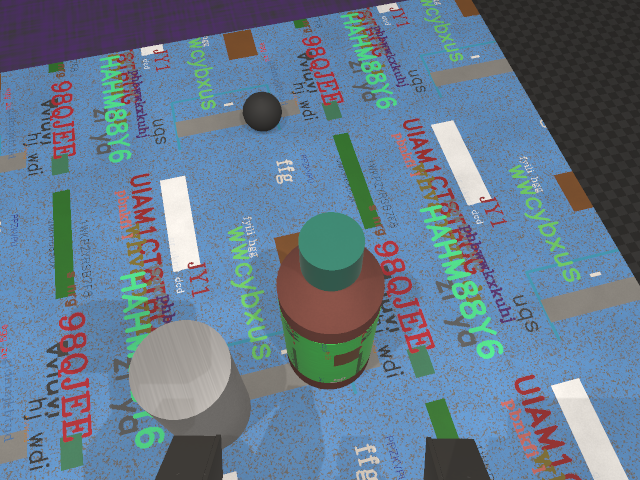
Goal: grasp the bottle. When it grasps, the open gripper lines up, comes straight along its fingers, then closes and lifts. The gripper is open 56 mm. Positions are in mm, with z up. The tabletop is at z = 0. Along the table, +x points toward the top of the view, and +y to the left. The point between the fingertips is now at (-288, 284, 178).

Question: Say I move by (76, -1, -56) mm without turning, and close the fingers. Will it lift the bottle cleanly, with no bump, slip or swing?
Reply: No
